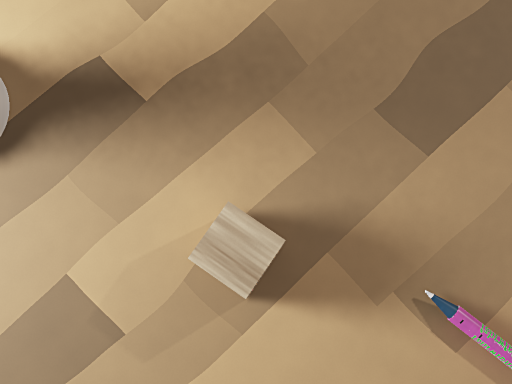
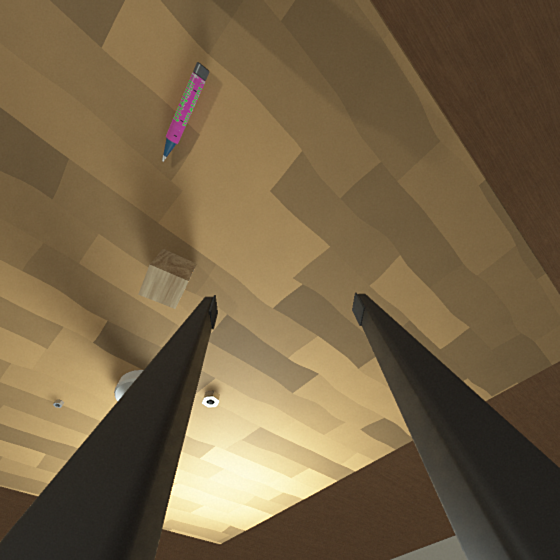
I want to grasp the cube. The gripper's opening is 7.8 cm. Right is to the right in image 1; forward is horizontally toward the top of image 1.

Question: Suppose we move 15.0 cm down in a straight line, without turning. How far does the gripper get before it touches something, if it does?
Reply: All the way
